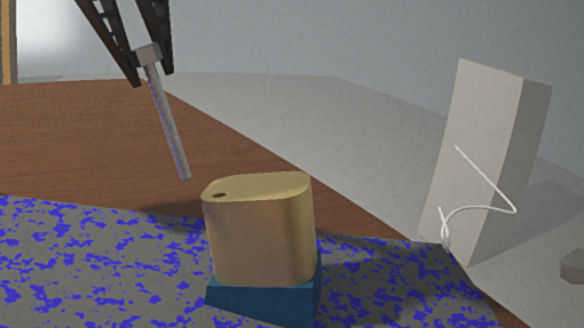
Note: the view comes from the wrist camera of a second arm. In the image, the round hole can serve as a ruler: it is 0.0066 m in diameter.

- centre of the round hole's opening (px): (219, 194)
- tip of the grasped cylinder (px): (186, 179)
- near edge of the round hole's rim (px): (219, 196)
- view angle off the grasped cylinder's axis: 70°
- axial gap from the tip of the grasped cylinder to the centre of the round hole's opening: 2 mm
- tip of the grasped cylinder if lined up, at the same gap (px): (218, 189)
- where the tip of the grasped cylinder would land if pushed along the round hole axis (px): (187, 183)
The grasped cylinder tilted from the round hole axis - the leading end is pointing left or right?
right
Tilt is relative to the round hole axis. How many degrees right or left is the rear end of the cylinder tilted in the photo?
6° left.
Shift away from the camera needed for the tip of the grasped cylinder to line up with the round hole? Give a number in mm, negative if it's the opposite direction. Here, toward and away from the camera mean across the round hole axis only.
-27
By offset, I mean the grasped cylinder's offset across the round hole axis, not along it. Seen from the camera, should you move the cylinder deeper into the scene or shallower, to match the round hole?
Shallower
